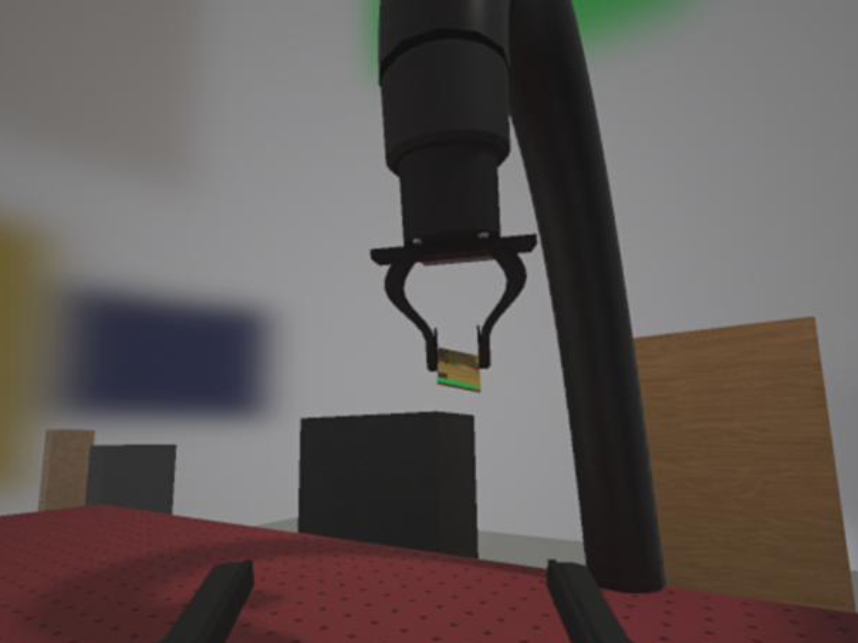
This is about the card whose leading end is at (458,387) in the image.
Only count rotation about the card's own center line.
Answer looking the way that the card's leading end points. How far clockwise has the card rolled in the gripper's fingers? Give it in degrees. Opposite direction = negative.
-18
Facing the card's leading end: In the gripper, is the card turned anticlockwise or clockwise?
Clockwise
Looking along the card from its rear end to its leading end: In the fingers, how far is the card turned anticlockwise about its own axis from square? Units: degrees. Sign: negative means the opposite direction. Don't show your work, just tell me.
18
